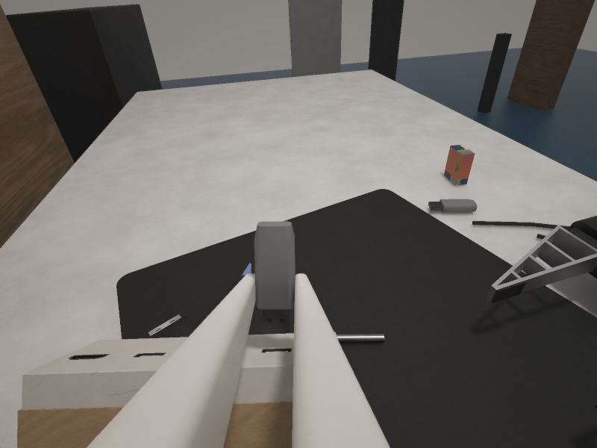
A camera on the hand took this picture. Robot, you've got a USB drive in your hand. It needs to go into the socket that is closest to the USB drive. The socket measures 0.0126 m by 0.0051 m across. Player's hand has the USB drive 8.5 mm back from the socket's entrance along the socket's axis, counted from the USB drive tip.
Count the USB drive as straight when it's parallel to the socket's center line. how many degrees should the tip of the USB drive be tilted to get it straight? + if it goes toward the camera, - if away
+18°
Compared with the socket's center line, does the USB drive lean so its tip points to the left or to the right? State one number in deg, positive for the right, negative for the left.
-1
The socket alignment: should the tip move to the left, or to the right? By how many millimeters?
0 mm
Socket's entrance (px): (276, 350)
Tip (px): (276, 330)
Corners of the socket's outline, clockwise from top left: (262, 349), (291, 348), (291, 351), (261, 353)
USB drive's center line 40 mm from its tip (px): (274, 239)
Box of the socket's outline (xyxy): [261, 348, 291, 353]
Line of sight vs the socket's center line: 73 degrees
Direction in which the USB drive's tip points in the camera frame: [0.00, 0.97, 0.23]
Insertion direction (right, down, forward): [0.04, 1.00, -0.07]
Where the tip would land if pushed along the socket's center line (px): (276, 350)
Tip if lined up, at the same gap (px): (275, 330)
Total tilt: 18 degrees
